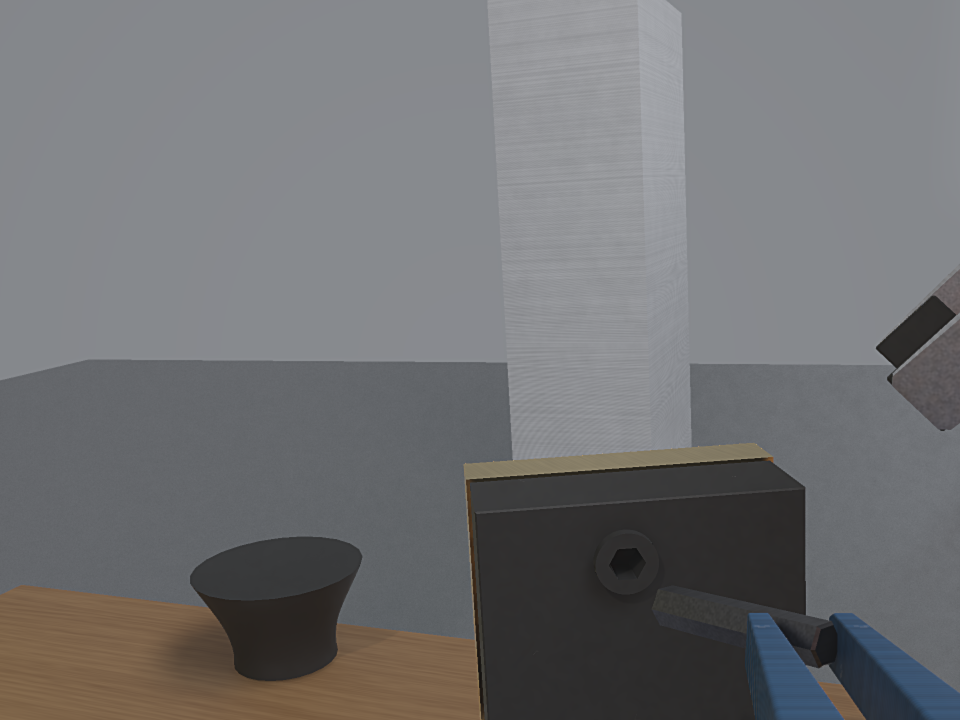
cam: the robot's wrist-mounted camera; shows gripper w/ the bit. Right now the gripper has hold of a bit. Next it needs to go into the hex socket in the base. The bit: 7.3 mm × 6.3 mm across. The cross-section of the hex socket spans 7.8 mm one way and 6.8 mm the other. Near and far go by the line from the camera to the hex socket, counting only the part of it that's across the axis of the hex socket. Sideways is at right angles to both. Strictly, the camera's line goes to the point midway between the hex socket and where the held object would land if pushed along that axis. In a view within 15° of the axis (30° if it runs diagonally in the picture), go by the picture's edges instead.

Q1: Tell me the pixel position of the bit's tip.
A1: [664, 604]
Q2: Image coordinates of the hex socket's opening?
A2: [627, 564]
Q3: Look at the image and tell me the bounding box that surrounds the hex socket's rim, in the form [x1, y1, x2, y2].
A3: [609, 548, 645, 580]
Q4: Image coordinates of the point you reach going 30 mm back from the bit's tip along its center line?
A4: [812, 641]
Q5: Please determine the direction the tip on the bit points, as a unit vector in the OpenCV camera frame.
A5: [-0.59, 0.01, 0.81]
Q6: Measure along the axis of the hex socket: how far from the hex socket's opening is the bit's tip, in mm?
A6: 31.0 mm
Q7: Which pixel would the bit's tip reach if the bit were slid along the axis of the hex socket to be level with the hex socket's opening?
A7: [627, 543]
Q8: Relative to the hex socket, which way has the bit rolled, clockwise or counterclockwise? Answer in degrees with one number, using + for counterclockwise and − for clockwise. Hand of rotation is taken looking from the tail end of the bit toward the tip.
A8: -3
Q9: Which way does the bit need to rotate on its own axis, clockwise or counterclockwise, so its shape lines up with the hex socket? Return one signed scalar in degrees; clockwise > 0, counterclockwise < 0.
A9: -3
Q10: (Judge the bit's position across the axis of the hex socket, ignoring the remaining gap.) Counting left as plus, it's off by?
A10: -2.2 mm
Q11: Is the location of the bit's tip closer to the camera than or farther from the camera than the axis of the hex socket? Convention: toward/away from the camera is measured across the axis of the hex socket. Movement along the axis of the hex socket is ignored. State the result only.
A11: closer
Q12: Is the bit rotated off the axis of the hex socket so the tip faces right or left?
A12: left
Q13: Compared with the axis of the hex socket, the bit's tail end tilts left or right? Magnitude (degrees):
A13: right, 33°
